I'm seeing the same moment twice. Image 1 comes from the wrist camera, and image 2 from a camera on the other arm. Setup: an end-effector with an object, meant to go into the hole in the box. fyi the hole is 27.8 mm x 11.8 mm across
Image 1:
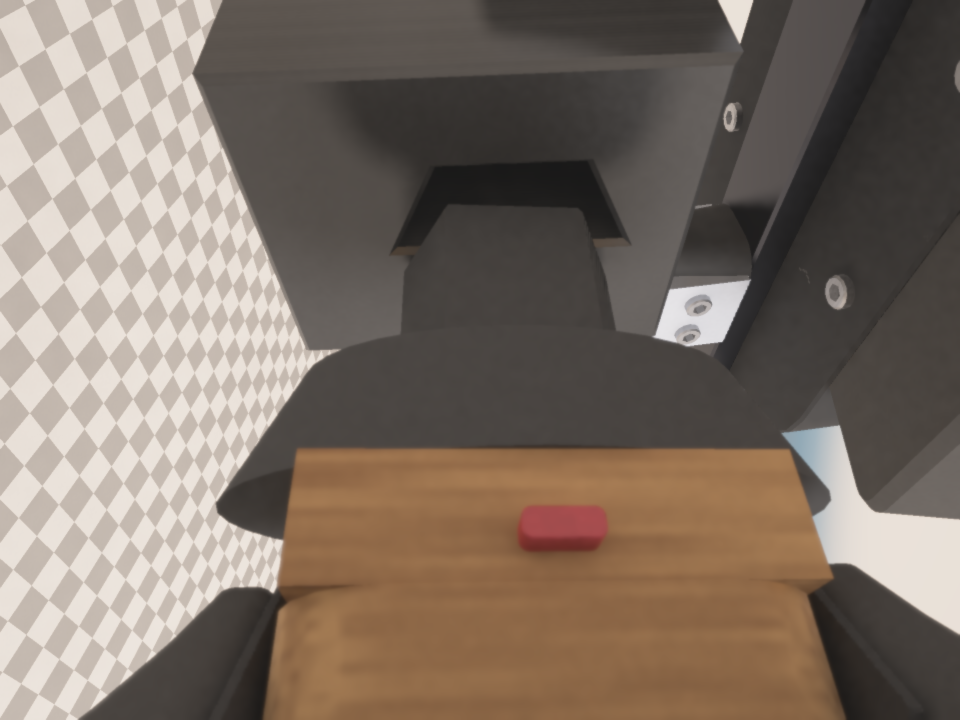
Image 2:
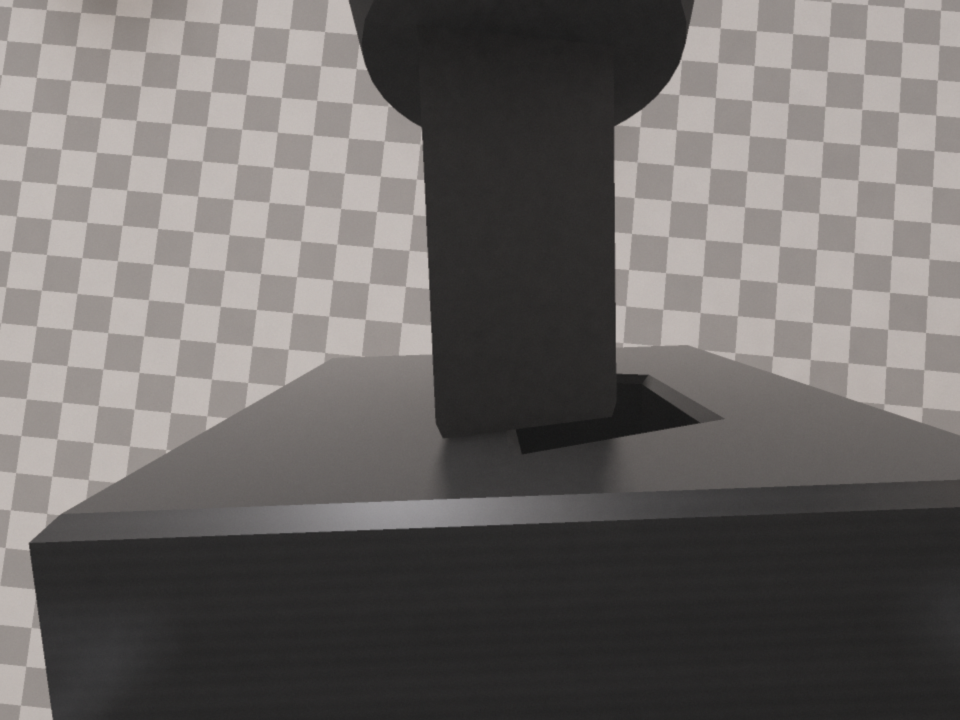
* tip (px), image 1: (509, 237)
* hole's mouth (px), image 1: (511, 209)
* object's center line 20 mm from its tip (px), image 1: (520, 374)
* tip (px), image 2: (532, 395)
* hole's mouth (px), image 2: (590, 396)
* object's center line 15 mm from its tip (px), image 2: (526, 185)
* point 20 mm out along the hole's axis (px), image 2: (586, 111)
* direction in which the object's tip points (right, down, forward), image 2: [0.04, 0.99, 0.13]
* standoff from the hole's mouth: 0 mm
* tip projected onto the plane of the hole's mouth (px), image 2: (532, 397)
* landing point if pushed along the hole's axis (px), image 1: (509, 236)

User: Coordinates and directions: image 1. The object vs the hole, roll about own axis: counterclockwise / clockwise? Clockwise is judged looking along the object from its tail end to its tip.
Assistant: clockwise

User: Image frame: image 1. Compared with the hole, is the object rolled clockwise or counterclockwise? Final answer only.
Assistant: clockwise

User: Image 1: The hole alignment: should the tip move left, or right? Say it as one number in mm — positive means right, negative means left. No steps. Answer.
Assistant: 0

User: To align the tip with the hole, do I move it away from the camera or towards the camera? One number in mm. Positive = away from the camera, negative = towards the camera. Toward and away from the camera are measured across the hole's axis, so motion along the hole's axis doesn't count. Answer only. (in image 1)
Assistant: -4

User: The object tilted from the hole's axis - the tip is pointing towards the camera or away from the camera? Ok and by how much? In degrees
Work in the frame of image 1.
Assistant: 0.0°
